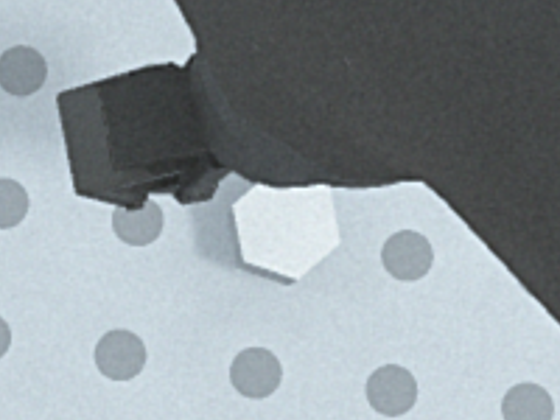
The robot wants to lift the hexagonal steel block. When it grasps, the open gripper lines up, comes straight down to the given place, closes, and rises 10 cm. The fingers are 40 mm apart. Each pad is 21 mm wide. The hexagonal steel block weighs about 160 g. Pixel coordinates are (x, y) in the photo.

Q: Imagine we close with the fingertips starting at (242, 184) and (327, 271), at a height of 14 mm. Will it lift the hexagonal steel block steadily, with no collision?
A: Yes
